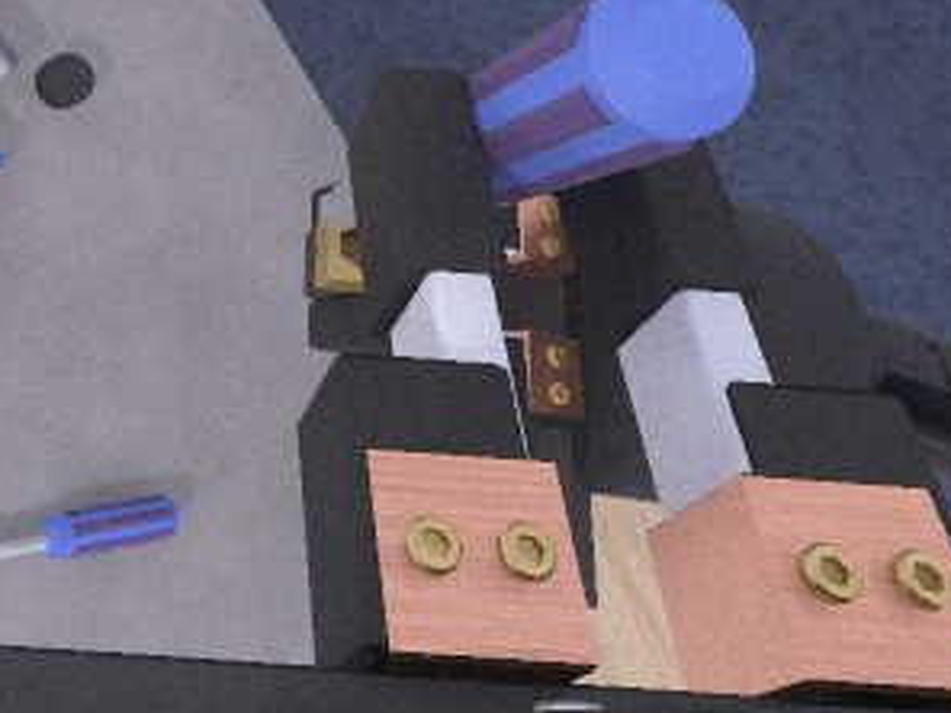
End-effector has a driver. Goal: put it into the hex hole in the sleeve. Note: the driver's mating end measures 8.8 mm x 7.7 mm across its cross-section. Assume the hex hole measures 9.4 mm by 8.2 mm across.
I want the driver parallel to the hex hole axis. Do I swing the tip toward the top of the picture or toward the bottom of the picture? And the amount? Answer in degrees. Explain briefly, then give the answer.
Tip at [337, 210]
50 mm back along its center line: [423, 171]
If it were straight, that would be at [413, 131]
The difference has a component of 39.1 px toward the bottom of the picture
At about 6.32 px/mm, that's 39.1 / 6.32 = 6.2 mm
Its back end leans asin(6.2 / 50) = 7° that way, so its tip points toward the top of the picture
So: Down, 7°

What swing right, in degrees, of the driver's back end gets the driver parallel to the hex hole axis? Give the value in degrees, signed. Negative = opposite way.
-1

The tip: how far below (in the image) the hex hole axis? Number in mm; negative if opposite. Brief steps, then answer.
Tip at [337, 210], hex hole at [361, 245]
Gap along the axis ≈ 2.4 mm
Pushed straight in, it lands at [334, 213]
Its miss has a component of 31.8 px toward the top of the picture
Scale that way ≈ 5.0 px/mm
Offset = 31.8 / 5.0 = 6.4 mm
So: -6.4
